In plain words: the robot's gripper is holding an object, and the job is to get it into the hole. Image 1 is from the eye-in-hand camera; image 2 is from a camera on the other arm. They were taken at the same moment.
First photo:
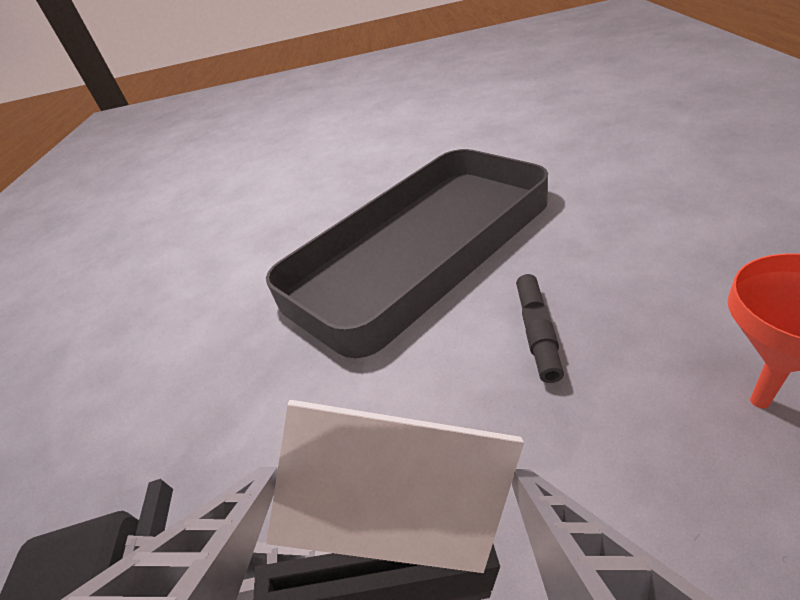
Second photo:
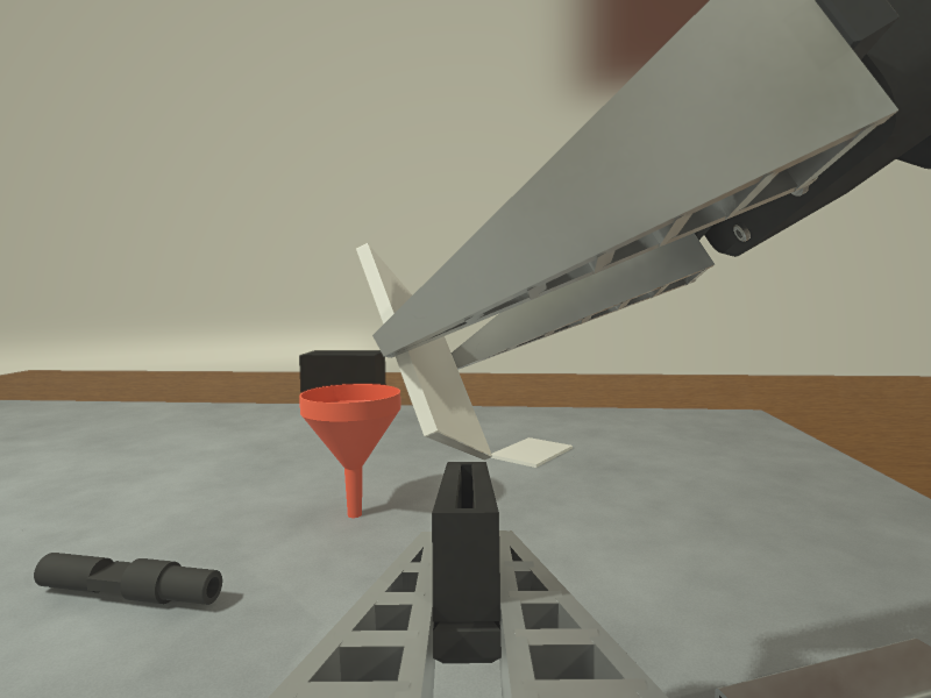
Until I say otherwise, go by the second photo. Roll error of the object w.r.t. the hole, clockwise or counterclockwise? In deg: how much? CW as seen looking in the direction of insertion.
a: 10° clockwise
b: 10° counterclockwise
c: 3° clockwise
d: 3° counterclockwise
a
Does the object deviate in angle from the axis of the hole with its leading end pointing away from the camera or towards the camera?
Towards
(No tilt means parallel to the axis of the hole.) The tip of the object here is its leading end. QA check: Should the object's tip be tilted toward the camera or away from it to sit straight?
The tip should be tilted 16° away from the camera.
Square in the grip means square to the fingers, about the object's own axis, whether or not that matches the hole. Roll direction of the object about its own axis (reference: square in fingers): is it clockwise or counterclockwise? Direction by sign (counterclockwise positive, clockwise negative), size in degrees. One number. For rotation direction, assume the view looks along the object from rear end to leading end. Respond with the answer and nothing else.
2
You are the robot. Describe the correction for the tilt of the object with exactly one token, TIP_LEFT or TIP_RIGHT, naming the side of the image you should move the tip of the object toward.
TIP_LEFT
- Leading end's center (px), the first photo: (377, 555)
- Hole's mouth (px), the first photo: (378, 566)
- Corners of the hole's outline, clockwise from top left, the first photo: (269, 579), (478, 543), (481, 553), (269, 591)
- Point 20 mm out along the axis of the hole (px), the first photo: (376, 533)
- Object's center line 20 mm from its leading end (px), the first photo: (391, 494)
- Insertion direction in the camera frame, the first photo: [-0.01, 0.77, 0.63]
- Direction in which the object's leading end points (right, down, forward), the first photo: [-0.20, 0.94, 0.27]
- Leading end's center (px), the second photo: (466, 449)
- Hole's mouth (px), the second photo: (466, 480)
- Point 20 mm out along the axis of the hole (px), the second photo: (465, 393)
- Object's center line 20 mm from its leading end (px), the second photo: (436, 372)
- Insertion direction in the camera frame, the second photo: [0.01, 1.00, -0.08]
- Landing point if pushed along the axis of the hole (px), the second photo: (466, 480)
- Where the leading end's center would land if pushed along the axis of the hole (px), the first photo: (377, 566)
